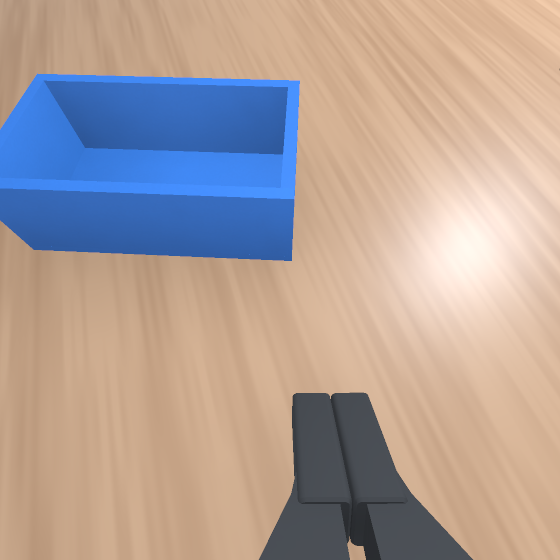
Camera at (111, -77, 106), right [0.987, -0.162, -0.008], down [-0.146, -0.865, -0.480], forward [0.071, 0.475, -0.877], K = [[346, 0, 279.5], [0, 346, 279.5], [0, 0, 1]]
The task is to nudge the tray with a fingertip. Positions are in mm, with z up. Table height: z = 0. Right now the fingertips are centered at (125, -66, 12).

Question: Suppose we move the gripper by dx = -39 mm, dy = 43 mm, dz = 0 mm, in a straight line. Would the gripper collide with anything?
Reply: No
